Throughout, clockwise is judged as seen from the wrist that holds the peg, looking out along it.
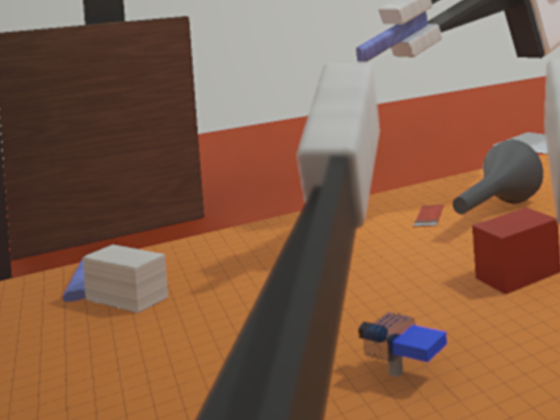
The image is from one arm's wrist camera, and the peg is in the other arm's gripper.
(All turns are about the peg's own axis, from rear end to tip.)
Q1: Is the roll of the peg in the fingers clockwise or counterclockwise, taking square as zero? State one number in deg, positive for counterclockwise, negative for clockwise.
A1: 19.5
